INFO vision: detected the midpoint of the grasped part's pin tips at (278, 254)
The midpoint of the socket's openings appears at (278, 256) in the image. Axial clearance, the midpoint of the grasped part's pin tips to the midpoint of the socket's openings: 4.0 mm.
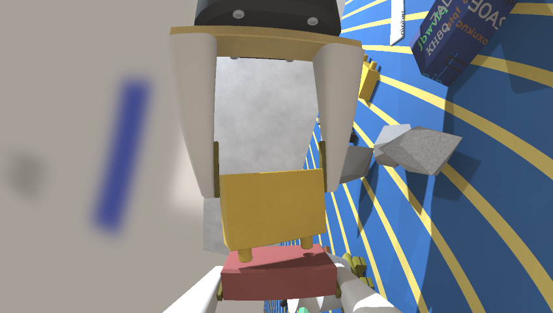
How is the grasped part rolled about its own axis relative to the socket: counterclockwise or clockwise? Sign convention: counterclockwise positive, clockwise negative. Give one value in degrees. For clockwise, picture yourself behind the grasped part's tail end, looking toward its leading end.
+22

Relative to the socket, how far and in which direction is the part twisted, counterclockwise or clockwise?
It's twisted 22° counterclockwise.

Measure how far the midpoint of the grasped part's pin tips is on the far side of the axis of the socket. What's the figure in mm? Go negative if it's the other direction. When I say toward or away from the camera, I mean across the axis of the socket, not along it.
-7.7

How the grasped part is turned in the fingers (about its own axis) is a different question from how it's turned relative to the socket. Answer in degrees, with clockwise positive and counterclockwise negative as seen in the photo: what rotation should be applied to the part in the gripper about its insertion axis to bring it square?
+12°

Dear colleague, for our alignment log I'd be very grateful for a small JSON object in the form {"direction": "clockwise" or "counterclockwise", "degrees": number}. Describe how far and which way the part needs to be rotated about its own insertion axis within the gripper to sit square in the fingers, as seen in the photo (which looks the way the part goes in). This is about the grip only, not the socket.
{"direction": "clockwise", "degrees": 12}

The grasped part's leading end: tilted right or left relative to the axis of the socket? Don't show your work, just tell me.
right

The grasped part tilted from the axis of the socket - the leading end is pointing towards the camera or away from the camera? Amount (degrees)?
0°

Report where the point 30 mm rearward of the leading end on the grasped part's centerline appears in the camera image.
(273, 192)

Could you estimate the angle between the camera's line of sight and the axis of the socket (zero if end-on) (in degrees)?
69°

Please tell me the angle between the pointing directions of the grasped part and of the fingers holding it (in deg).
2°

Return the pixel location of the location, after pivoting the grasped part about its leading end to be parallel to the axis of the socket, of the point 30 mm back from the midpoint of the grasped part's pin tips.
(276, 191)

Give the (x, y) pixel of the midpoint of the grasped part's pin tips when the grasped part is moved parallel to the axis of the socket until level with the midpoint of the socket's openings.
(278, 262)
